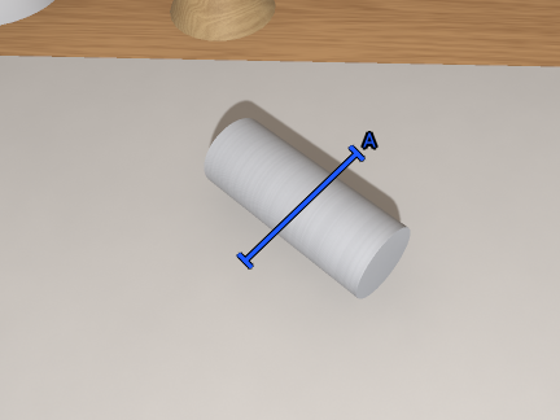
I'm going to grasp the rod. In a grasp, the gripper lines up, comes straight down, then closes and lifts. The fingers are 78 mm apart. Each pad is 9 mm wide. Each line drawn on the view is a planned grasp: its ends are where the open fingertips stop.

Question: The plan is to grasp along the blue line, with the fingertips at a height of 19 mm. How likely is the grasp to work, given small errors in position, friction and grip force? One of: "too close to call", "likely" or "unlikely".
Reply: likely
